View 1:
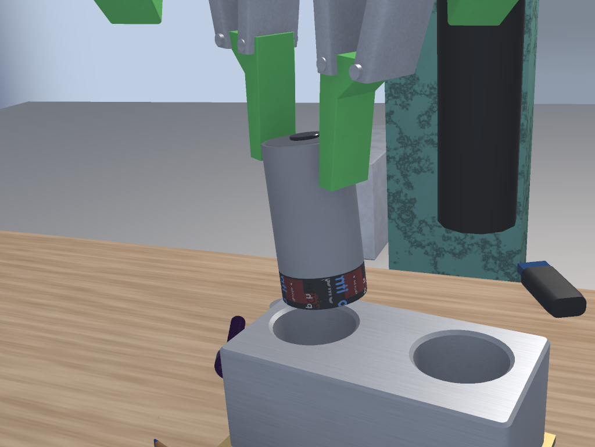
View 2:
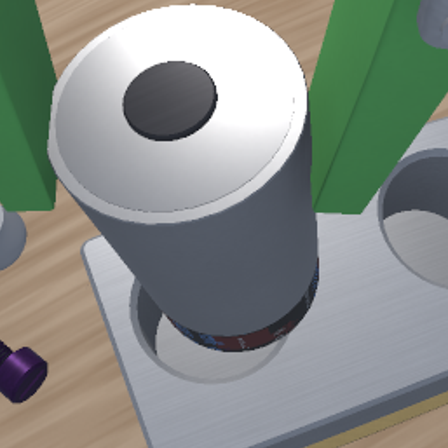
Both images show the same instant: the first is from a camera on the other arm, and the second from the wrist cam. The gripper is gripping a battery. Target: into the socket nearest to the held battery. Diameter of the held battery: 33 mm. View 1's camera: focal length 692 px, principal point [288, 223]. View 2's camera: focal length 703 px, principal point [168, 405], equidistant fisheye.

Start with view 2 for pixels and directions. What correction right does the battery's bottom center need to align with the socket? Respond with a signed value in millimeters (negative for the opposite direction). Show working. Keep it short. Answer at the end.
Bottom at [236, 272], socket at [211, 302]
Gap along the axis ≈ 13.9 mm
Pushed straight in, it lands at [237, 294]
Its miss has a component of 26.7 px right
Scale that way ≈ 4.58 px/mm
Offset = 26.7 / 4.58 = 5.8 mm
So: -5.8
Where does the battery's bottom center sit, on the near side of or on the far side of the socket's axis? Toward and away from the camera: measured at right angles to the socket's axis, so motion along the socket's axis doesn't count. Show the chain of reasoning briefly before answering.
View 2: bottom at [236, 272], socket at [211, 302]
View 1: bottom at [324, 293], socket at [314, 322]
Let g be the gap along the axis, d the offset away from view 2's camera, and s the offset to the right in view 2
s ≈ 5.8 mm
In view 2 it looks 5.0 mm out along the axis: 0.31 g + 0.95 d - 0.06 s = 5.0
In view 1 it looks 10.7 mm out along the axis: 0.88 g + 0.33 d - 0.34 s = 10.7
Solving: g = 14.0 mm, d = 1.1 mm
So: Far side
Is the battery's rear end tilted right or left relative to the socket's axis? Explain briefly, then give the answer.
Bottom at [236, 272]
50 mm back along its center line: [188, 147]
If it were straight, that would be at [226, 145]
The difference has a component of 38.0 px left
At about 7.48 px/mm, that's 38.0 / 7.48 = 5.1 mm
Its rear end leans asin(5.1 / 50) = 6° that way, so its bottom points right
So: Left
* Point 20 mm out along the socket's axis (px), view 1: [311, 276]
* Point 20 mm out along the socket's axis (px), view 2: [206, 270]
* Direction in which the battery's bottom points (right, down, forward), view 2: [0.22, 0.16, 0.96]
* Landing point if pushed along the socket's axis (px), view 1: [326, 325]
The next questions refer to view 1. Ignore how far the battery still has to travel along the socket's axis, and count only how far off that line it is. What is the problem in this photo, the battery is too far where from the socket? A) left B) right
B
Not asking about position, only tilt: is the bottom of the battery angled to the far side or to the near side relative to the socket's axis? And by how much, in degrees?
5° to the near side
